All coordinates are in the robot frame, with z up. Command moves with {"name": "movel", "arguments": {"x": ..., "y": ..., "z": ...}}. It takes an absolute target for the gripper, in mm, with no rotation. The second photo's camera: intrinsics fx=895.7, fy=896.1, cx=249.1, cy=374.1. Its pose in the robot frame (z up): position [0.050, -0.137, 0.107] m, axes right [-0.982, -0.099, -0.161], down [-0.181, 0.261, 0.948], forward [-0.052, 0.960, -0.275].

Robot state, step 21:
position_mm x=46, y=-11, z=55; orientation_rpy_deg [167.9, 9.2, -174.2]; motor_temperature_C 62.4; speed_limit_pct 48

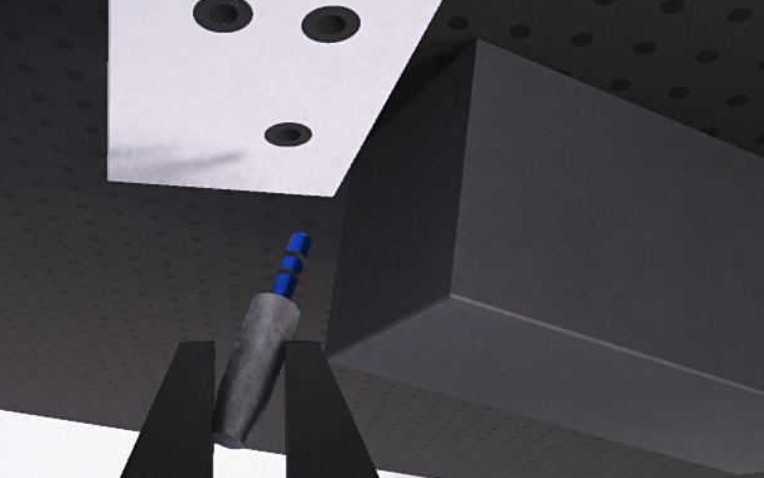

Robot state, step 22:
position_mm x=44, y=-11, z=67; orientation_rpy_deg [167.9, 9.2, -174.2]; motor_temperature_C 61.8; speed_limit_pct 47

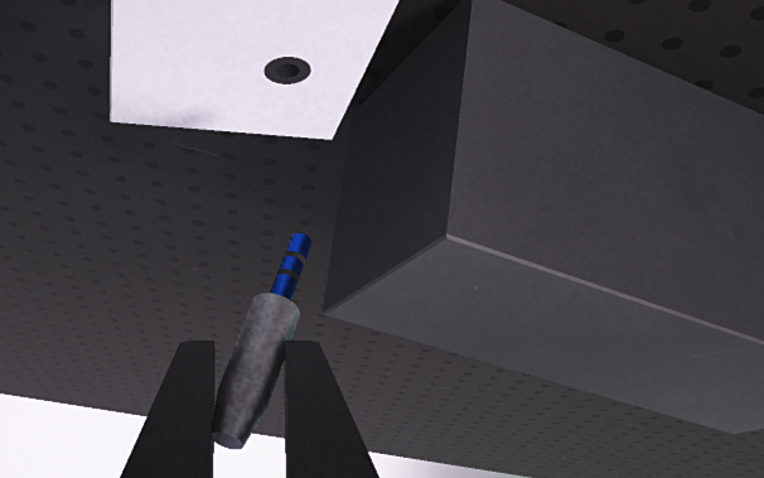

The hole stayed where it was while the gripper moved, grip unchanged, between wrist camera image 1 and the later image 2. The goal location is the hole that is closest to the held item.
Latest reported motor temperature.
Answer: 61.8 C
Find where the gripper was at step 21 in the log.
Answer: x=46, y=-11, z=55
